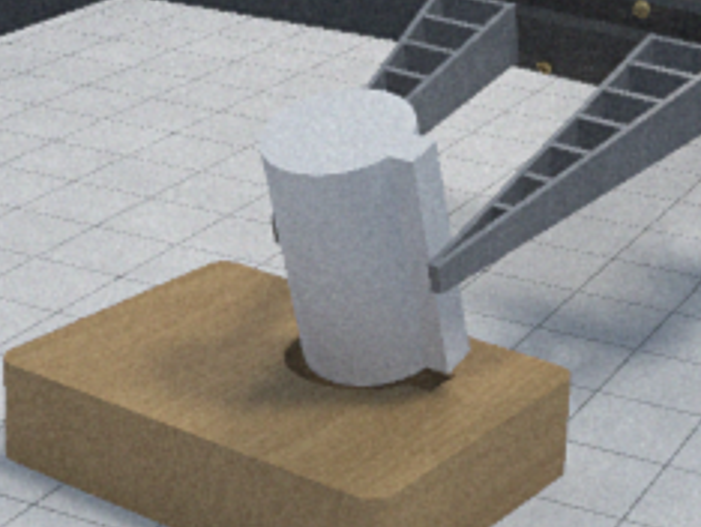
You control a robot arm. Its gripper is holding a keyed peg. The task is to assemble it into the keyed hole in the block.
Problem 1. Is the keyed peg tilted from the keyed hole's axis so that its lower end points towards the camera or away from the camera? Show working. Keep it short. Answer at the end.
If it were straight, the keyed peg would be seen about 66° from end-on
It's seen about 53° from end-on
Its upper end leans 66 - 53 = 13° towards the camera, so its lower end points away from the camera
So: away
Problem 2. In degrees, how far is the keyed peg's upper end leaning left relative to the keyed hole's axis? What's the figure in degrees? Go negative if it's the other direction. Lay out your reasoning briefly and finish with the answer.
Lower end at (376, 337)
50 mm back along its center line: (346, 176)
If it were straight, that would be at (383, 154)
The difference has a component of 36.1 px left
At about 4.03 px/mm, that's 36.1 / 4.03 = 9.0 mm
Its upper end leans asin(9.0 / 50) = 10° that way, so its lower end points right
So: 10
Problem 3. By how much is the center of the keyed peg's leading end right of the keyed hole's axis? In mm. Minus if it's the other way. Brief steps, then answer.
Lower end at (376, 337), keyed hole at (360, 355)
Gap along the axis ≈ 7.8 mm
Pushed straight in, it lands at (375, 364)
Its miss has a component of 16.2 px right
Scale that way ≈ 3.84 px/mm
Offset = 16.2 / 3.84 = 4.2 mm
So: 4.2
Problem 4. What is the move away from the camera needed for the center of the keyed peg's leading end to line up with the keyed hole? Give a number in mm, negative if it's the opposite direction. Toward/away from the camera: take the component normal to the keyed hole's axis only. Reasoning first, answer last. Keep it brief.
Lower end at (376, 337), keyed hole at (360, 355)
Gap along the axis ≈ 7.8 mm
Pushed straight in, it lands at (375, 364)
Its miss has a component of 8.9 px towards the camera
Scale that way ≈ 1.63 px/mm
Offset = 8.9 / 1.63 = 5.5 mm
So: 5.5
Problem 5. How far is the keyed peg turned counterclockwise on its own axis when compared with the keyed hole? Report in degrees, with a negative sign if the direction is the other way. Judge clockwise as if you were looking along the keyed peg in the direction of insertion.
1
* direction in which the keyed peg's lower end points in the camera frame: [0.12, 0.86, 0.50]
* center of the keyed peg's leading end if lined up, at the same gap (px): (360, 328)
